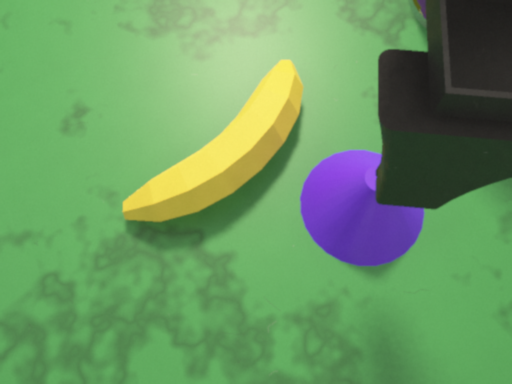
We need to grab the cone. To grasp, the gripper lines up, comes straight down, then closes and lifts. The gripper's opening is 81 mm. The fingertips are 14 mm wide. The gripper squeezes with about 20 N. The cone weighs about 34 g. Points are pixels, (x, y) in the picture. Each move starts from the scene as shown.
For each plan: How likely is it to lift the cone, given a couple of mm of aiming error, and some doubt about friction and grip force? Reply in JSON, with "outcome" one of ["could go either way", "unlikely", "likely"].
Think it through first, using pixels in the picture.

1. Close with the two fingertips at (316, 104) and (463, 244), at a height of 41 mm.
Way in: clear.
Between the pads: nothing. They close 8 mm short of it.
Answer: {"outcome": "unlikely"}

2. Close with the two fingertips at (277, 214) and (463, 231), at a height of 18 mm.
Way in: clear.
The fingers overlap it by 12 mm from their tips.
They meet a corner or a slope.
That's too steep for friction to hold.
Answer: {"outcome": "unlikely"}
